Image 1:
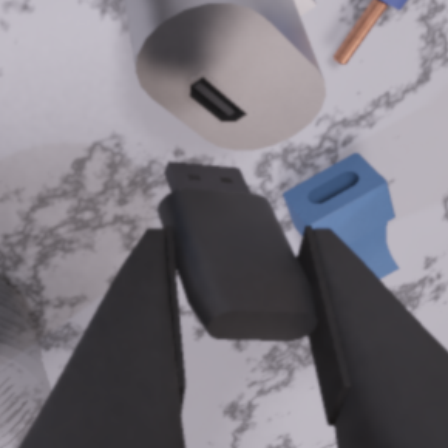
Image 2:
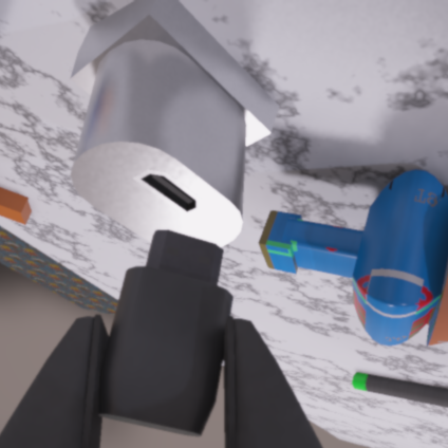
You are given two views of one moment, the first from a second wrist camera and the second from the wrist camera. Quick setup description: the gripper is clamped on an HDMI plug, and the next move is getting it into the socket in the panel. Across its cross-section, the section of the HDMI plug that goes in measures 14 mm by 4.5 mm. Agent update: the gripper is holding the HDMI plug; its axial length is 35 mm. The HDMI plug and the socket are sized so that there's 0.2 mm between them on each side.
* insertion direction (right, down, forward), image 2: [0.07, -0.86, 0.51]
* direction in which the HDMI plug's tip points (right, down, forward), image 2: [0.17, -0.90, 0.39]
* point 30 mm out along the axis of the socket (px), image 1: [246, 228]
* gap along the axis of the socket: 0.0142 m
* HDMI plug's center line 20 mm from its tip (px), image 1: [232, 252]
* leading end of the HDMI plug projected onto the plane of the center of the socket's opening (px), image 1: [188, 117]
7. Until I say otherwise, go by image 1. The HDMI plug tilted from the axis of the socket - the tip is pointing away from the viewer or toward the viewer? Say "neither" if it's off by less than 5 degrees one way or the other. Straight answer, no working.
away
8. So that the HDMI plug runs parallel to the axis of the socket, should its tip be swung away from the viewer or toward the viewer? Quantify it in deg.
6 degrees toward
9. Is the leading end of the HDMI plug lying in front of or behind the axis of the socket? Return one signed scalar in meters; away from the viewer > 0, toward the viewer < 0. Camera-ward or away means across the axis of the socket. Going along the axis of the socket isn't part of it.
0.0023
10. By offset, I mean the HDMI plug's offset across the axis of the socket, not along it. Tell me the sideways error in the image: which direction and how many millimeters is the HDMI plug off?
Left, 5.7 mm
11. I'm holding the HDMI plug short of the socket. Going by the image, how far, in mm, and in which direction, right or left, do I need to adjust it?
5.7 mm, right
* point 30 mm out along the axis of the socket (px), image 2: [155, 320]
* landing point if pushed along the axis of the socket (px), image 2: [195, 182]
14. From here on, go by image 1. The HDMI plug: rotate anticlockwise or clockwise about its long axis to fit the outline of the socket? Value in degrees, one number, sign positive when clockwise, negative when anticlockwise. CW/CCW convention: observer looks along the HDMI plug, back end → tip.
31
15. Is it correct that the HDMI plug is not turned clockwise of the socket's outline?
Yes
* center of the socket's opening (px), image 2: [172, 192]
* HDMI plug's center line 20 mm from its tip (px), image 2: [168, 338]
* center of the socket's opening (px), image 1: [215, 102]
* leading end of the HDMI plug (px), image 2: [189, 239]
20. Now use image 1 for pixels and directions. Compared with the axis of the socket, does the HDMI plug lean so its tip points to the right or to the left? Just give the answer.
left
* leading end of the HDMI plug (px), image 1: [199, 172]
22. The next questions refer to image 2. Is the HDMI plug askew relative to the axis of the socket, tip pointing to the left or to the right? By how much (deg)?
5 degrees right
